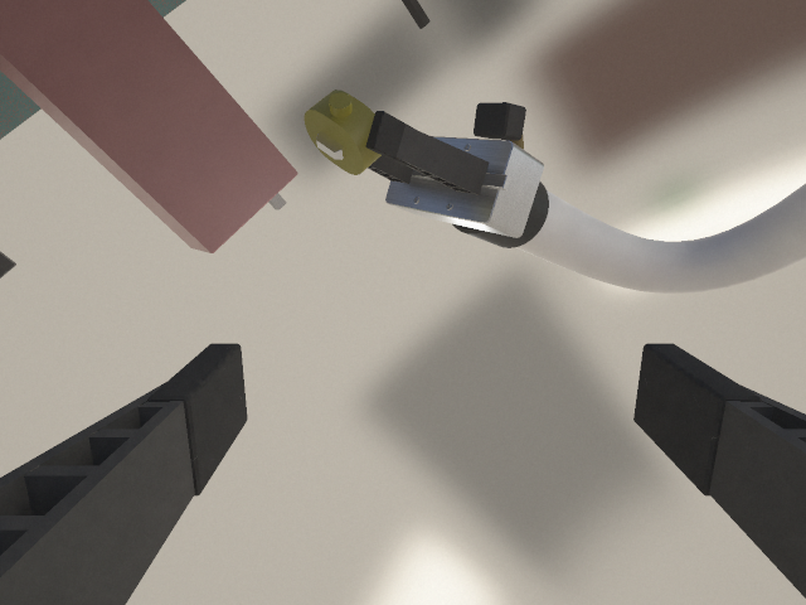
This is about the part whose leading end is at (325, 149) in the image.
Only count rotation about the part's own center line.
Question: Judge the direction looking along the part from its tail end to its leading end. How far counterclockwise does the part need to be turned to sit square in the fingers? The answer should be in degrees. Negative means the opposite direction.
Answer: -32
